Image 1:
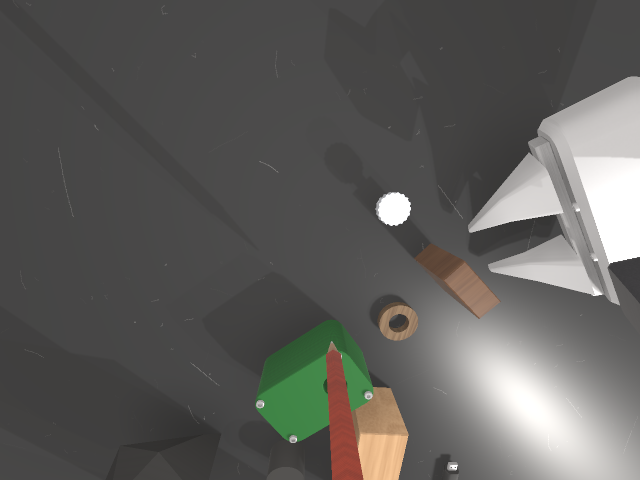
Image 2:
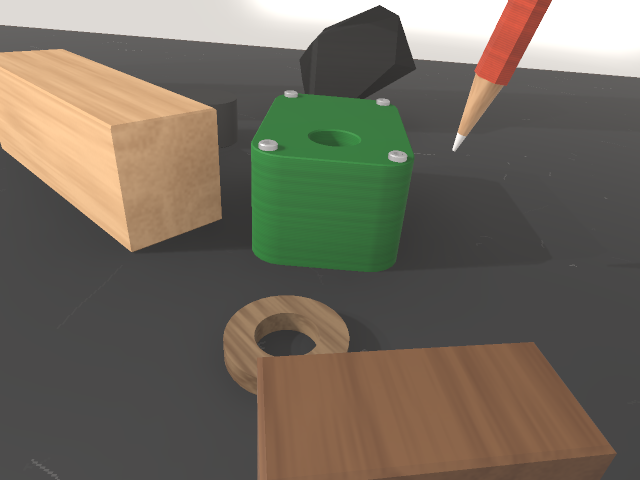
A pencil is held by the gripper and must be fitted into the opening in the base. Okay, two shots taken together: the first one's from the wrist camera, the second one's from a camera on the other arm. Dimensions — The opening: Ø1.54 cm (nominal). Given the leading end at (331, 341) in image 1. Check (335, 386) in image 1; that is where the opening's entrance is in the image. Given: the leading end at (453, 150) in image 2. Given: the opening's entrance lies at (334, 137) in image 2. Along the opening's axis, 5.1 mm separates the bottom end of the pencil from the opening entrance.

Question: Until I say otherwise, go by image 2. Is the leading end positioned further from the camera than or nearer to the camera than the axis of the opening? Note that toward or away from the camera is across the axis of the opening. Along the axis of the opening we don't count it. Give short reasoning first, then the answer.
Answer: Image 2: leading end at (453, 150), opening at (334, 137)
Image 1: leading end at (331, 341), opening at (335, 386)
Let g be the gap along the axis, d the offset away from image 2's camera, and s the offset to the right in image 2
s ≈ 33.6 mm
In image 2 it looks -0.7 mm out along the axis: 0.95 g + 0.31 d - 0.04 s = -0.7
In image 1 it looks 1.2 mm across the axis (right is positive): -0.94 d - 0.35 s = 1.2
Solving: g = 5.2 mm, d = -13.8 mm
Final answer: nearer

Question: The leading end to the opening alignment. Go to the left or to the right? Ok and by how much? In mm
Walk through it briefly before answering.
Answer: Leading end at (453, 150), opening at (334, 137)
Gap along the axis ≈ 5.1 mm
Pushed straight in, it lands at (449, 168)
Its miss has a component of 118.1 px to the right
Scale that way ≈ 3.51 px/mm
Offset = 118.1 / 3.51 = 33.6 mm
Final answer: 33.6 mm left

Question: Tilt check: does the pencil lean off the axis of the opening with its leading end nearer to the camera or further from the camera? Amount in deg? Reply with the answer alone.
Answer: 4° further

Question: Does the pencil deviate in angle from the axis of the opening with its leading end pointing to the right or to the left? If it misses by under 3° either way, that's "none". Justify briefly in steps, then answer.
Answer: Leading end at (453, 150)
30 mm back along its center line: (512, 34)
If it were straight, that would be at (481, 26)
The difference has a component of 30.5 px to the right
At about 4.49 px/mm, that's 30.5 / 4.49 = 6.8 mm
Its rear end leans asin(6.8 / 30) = 13° that way, so its leading end points to the left
Final answer: left

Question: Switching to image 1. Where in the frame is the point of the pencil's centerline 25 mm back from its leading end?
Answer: (334, 363)

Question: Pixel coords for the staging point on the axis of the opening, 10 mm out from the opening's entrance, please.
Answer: (336, 399)

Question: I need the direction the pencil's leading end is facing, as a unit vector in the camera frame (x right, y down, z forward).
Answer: [0.00, 0.00, 1.00]

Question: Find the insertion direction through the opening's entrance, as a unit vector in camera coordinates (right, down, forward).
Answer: [-0.04, -0.23, 0.97]

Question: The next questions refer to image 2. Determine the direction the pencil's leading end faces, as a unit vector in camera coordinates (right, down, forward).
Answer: [-0.29, 0.76, 0.58]

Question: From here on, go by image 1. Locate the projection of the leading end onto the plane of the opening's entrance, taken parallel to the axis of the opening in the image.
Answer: (330, 336)
